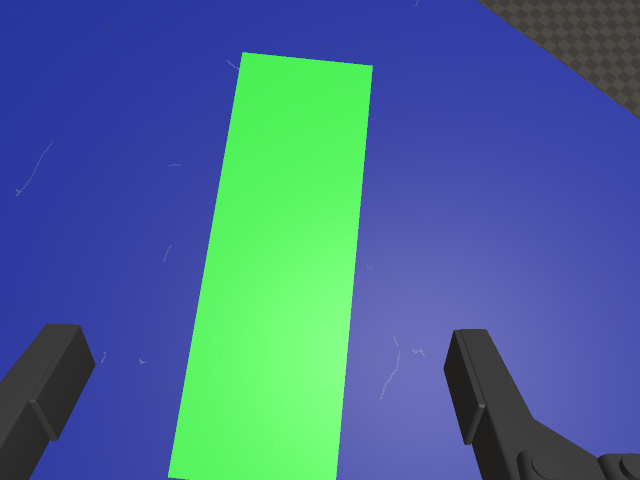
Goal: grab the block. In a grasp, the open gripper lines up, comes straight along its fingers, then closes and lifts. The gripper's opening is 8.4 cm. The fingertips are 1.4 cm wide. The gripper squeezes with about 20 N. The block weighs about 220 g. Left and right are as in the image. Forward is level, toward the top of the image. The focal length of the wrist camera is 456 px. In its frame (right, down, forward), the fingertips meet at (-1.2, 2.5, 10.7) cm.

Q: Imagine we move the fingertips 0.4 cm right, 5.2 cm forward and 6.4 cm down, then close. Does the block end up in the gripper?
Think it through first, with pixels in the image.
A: Open fingertips: (193, 217) and (403, 221)
Their height above the table: 1.3 cm
Way in: clear.
The fingers overlap it by 3.7 cm from their tips.
Width at the pads: 5.3 cm
Once gripped, the pads press on it about 5° from head-on.
Weight: about 220 g
Center of mass: (285, 256)
The pads can hold that.
Answer: Yes.
